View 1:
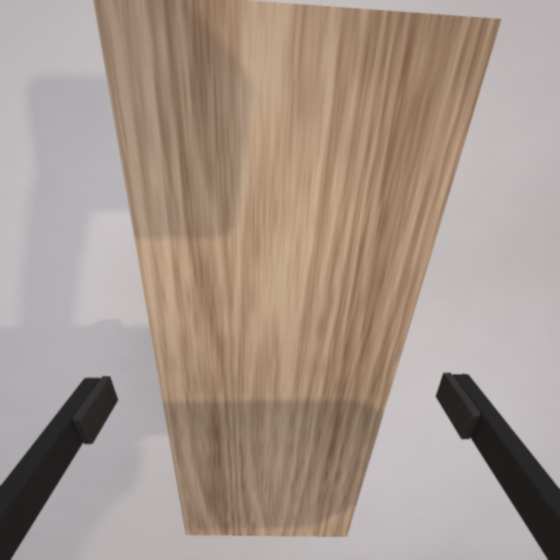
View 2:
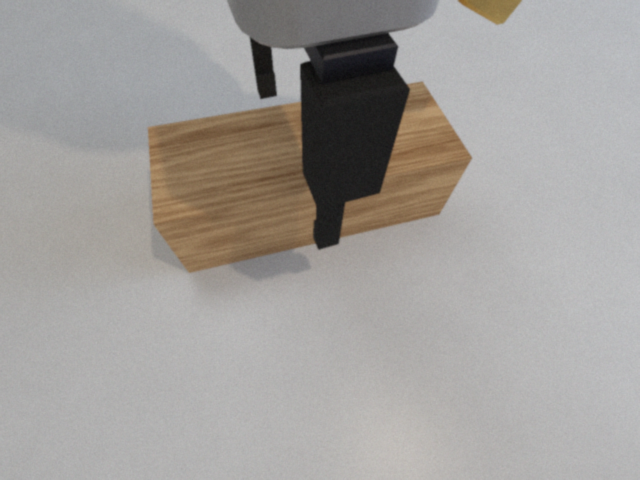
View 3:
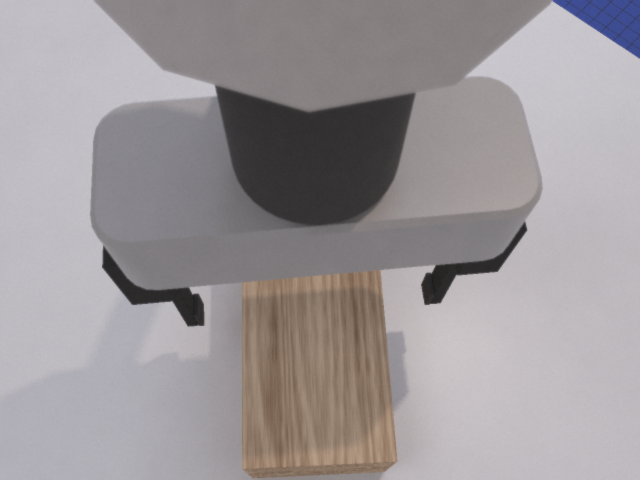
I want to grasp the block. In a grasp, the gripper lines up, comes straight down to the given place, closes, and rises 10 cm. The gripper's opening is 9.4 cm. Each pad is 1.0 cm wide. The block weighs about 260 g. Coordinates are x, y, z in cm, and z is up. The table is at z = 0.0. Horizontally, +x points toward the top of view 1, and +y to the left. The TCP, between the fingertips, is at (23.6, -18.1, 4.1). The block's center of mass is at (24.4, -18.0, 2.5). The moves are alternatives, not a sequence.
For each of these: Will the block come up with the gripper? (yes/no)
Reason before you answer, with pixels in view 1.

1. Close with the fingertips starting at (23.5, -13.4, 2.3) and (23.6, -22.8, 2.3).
Open fingertips: (140, 347) and (412, 344)
Their height above the table: 2.3 cm
Way in: clear.
The fingers overlap it by 2.6 cm from their tips.
Width at the pads: 5.8 cm
Once gripped, the pads press on it head-on.
Weight: about 260 g
Center of mass: (276, 328), 0.8 cm horizontally from the middle of where it's gripped
The pads can hold that.
Answer: yes

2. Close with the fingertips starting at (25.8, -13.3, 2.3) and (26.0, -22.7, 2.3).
Open fingertips: (123, 290) and (426, 281)
Their height above the table: 2.3 cm
Way in: clear.
The fingers overlap it by 2.6 cm from their tips.
Width at the pads: 5.9 cm
Once gripped, the pads press on it about 5° from head-on.
Weight: about 260 g
Center of mass: (276, 328), 1.5 cm horizontally from the middle of where it's gripped
The pads can hold that.
Answer: yes

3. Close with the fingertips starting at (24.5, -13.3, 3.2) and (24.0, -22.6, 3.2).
Open fingertips: (117, 341) and (423, 351)
Their height above the table: 3.2 cm
Way in: clear.
The fingers overlap it by 1.7 cm from their tips.
Width at the pads: 5.8 cm
Once gripped, the pads press on it head-on.
Weight: about 260 g
Center of mass: (276, 328), 0.2 cm horizontally from the middle of where it's gripped
The pads can hold that.
Answer: yes

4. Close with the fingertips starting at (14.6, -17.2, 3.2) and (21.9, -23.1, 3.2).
Open fingertips: (259, 516) and (422, 398)
Their height above the table: 3.2 cm
Way in: clear.
The fingers overlap it by 1.7 cm from their tips.
They meet a corner or a slope.
That's too steep for friction to hold.
Answer: no

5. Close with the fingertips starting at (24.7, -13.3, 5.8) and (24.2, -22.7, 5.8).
Open fingertips: (65, 408) and (478, 419)
Their height above the table: 5.8 cm
Way in: clear.
Between the pads: nothing. They close 0.9 cm short of it.
Answer: no

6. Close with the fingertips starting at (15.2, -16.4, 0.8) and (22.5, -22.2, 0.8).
Open fingertips: (245, 455) and (379, 340)
Their height above the table: 0.8 cm
Way in: clear.
The fingers overlap it by 4.2 cm from their tips.
They meet a corner or a slope.
That's too steep for friction to hold.
Answer: no

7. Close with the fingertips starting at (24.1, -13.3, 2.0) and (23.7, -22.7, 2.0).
Open fingertips: (138, 328) and (407, 336)
Their height above the table: 2.0 cm
Way in: clear.
The fingers overlap it by 2.9 cm from their tips.
Width at the pads: 5.8 cm
Once gripped, the pads press on it head-on.
Weight: about 260 g
Center of mass: (276, 328), 0.5 cm horizontally from the middle of where it's gripped
The pads can hold that.
Answer: yes

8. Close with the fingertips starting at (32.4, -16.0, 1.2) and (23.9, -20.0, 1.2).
Open fingertips: (190, 29) and (327, 318)
Their height above the table: 1.2 cm
Way in: a finger hits the block at (368, 397).
Answer: no
